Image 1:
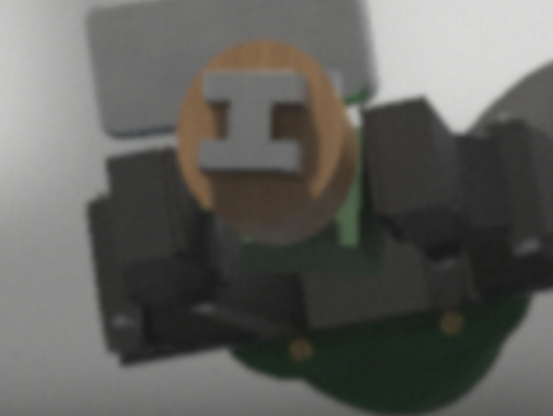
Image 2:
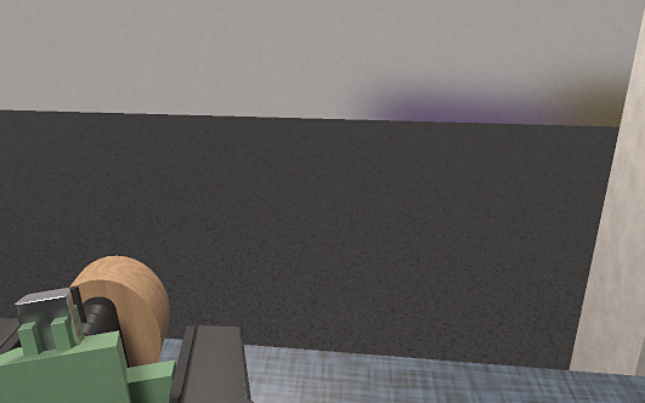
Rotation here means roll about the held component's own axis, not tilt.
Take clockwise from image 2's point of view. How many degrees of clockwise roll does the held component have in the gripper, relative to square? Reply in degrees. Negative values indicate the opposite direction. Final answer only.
-12.1

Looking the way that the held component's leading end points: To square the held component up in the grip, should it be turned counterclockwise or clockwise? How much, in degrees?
Clockwise, 12.1°
